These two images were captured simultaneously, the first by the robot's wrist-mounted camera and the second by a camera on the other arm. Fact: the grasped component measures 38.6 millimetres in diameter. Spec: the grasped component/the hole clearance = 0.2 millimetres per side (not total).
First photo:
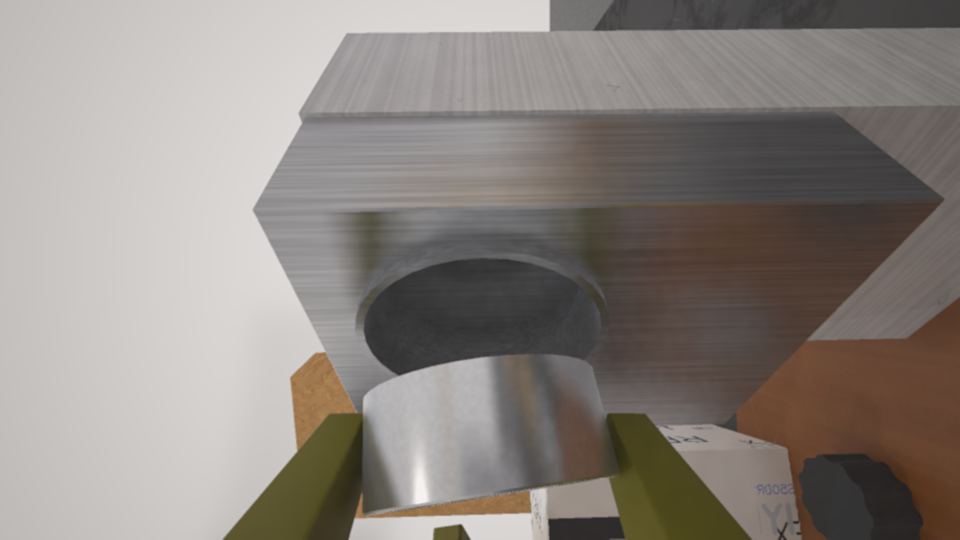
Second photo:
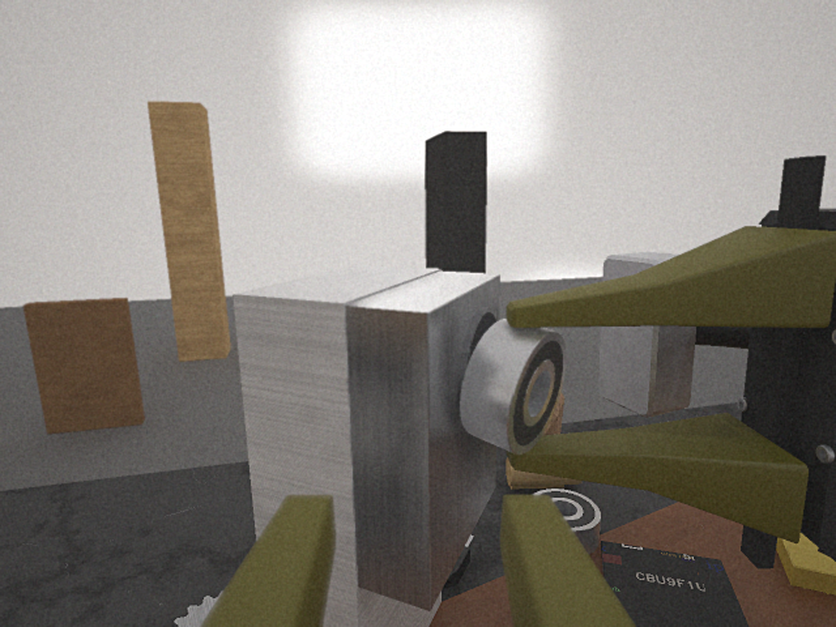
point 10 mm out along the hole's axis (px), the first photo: [484, 396]
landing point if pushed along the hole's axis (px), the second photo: [477, 375]
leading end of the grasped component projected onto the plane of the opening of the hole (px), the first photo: [479, 363]

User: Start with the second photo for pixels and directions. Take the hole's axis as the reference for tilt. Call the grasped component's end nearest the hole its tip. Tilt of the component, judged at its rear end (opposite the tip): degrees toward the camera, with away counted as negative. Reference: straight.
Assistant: 11°
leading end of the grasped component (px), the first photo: [480, 391]
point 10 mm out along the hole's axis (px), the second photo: [514, 373]
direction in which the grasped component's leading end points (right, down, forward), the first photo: [-0.14, -0.86, 0.49]
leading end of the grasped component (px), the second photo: [494, 377]

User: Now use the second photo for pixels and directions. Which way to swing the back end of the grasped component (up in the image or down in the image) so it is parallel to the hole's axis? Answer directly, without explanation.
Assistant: up

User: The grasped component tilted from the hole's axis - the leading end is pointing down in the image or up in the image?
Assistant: up

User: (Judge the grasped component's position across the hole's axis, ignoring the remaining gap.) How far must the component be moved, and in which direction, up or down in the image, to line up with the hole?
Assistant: 2 mm up
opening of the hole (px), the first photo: [483, 339]

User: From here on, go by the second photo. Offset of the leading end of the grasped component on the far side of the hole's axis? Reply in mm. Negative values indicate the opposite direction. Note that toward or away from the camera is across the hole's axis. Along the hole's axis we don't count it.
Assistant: -7

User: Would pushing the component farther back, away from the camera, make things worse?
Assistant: No
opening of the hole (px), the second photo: [484, 369]
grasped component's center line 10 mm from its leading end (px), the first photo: [488, 454]
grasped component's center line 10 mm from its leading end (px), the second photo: [522, 387]
